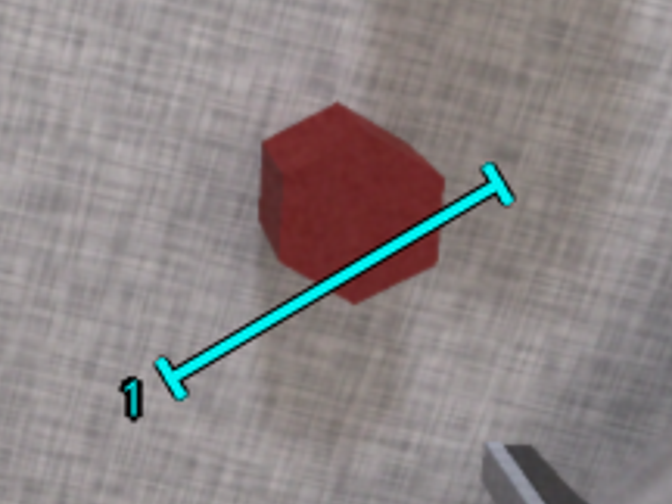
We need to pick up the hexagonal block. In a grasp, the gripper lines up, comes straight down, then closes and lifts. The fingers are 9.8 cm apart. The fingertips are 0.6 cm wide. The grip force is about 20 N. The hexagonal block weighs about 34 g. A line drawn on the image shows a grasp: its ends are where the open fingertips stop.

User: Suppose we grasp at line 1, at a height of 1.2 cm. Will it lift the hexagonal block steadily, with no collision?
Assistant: No.
